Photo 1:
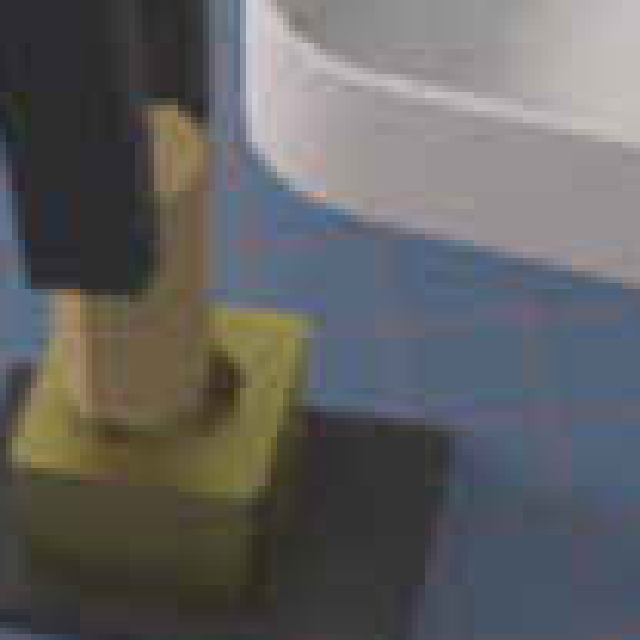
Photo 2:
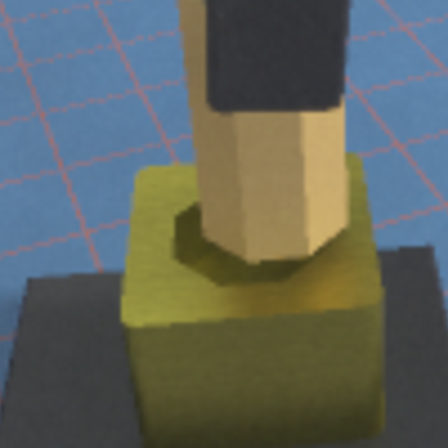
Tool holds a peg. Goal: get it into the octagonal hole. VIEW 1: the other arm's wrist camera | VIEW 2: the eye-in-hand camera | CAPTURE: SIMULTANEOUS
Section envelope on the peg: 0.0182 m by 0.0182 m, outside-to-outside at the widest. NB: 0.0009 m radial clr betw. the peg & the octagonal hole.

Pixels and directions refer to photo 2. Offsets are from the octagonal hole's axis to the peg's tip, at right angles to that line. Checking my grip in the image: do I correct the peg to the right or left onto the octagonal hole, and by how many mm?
Left, 3.2 mm
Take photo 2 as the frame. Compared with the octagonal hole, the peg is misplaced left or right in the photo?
Right
